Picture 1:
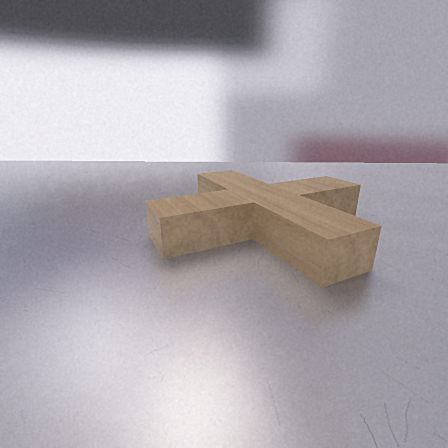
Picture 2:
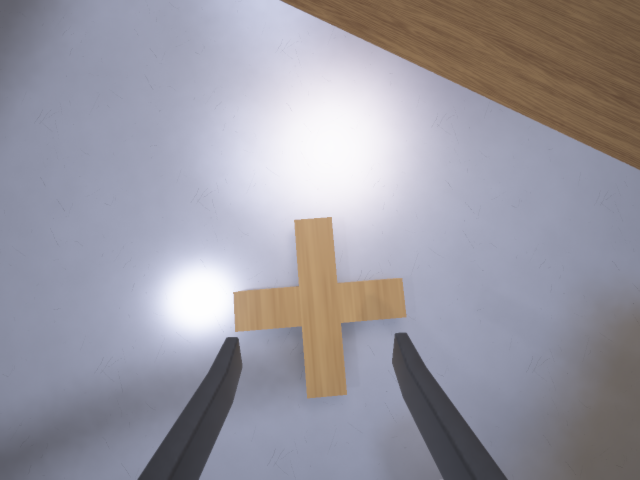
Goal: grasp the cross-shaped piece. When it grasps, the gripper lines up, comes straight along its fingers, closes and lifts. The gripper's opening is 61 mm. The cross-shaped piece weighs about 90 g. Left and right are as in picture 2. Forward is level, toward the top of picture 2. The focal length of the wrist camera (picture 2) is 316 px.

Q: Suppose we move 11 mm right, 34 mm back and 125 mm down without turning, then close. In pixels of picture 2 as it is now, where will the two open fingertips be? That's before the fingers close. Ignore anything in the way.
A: [291, 359] and [369, 357]

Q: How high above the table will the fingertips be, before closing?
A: 12 mm

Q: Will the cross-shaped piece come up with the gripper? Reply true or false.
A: true

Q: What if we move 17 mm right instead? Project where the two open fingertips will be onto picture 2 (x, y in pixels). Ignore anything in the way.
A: [284, 352] and [436, 348]

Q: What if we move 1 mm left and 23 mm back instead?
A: [237, 414] and [393, 410]

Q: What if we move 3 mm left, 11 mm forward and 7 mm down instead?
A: [239, 321] and [382, 317]

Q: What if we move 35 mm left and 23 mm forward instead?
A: [155, 294] and [306, 290]
